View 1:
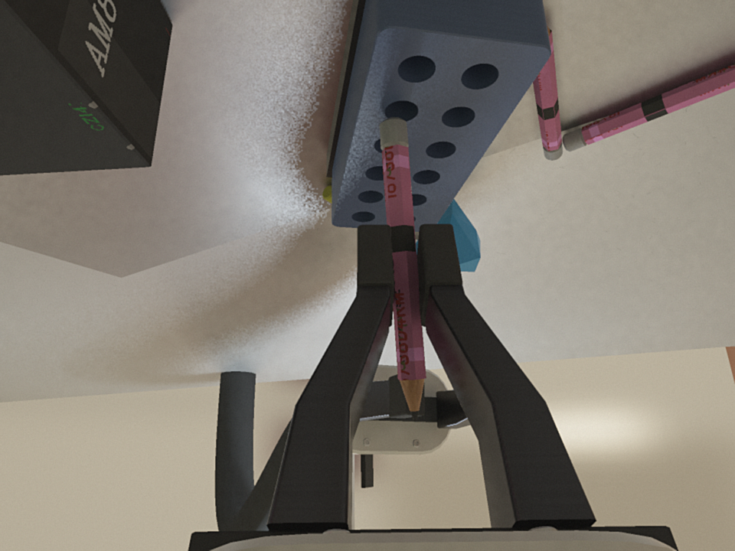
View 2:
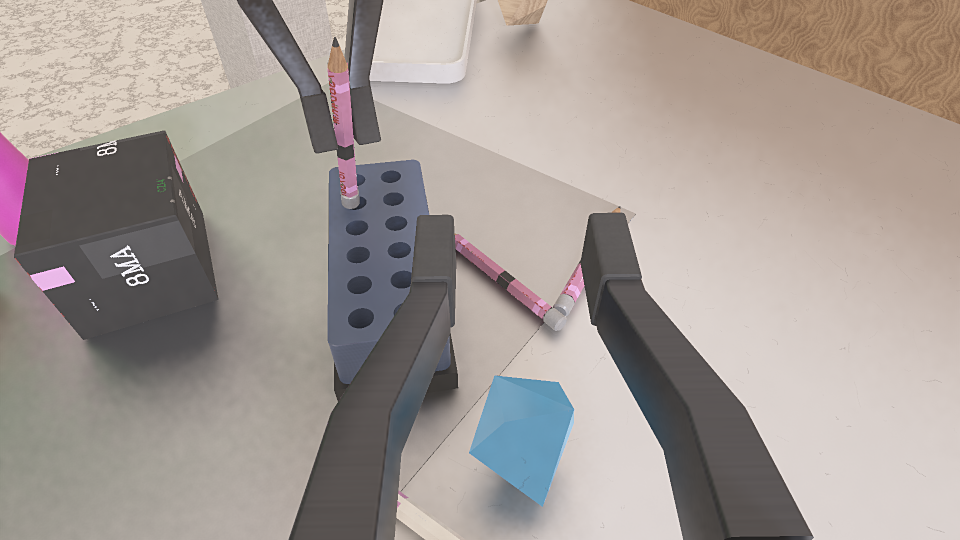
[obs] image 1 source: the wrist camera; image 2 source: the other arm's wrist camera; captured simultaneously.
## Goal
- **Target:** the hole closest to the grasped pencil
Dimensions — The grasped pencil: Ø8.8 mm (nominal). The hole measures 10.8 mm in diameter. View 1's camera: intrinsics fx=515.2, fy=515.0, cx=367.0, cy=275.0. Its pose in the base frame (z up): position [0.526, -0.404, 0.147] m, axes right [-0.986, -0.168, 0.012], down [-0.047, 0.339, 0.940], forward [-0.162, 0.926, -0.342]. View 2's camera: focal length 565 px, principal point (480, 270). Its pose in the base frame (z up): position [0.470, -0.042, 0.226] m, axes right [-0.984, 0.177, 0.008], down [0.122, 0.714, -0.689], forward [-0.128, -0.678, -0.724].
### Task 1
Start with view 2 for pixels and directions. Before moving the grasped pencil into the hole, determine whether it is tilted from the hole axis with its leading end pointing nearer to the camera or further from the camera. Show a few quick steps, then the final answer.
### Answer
If it were straight, the grasped pencil would be seen about 51° from end-on
It's seen about 40° from end-on
Its tail end leans 51 - 40 = 11° nearer to the camera, so its leading end points further from the camera
Answer: further

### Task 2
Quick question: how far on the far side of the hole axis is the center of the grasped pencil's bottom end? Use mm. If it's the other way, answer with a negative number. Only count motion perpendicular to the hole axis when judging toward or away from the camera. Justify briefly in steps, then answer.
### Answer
View 2: leading end at (350, 203), hole at (355, 202)
View 1: leading end at (392, 121), hole at (401, 111)
Let g be the gap along the axis, d the offset away from view 2's camera, and s the offset to the right in view 2
s ≈ -2.6 mm
In view 2 it looks 0.3 mm out along the axis: 0.78 g + 0.63 d = 0.3
In view 1 it looks 3.0 mm out along the axis: 0.79 g - 0.6 d + 0.1 s = 3.0
Solving: g = 2.3 mm, d = -2.4 mm
Answer: -2.4

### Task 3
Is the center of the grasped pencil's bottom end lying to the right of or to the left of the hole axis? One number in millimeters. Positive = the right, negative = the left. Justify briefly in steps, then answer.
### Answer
Leading end at (350, 203), hole at (355, 202)
Gap along the axis ≈ 2.3 mm
Pushed straight in, it lands at (351, 206)
Its miss has a component of 5.2 px to the left
Scale that way ≈ 2.02 px/mm
Offset = 5.2 / 2.02 = 2.6 mm
Answer: -2.6

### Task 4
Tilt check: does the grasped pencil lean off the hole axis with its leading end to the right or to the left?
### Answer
left

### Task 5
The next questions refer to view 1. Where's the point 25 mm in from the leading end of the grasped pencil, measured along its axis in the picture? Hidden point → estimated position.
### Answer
(398, 197)

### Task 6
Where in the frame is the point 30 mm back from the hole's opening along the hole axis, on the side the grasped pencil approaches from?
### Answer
(404, 194)

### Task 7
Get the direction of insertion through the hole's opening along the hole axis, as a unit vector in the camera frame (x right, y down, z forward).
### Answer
[-0.01, -0.94, 0.34]

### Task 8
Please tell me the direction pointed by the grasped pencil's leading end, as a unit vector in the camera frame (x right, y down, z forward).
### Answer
[-0.06, -0.99, 0.13]

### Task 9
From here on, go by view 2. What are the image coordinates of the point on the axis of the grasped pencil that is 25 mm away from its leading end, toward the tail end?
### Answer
(347, 168)

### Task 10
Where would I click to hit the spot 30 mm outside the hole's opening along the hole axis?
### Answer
(346, 153)

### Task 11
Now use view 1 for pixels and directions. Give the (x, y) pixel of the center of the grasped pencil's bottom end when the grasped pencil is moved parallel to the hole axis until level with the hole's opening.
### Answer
(392, 116)
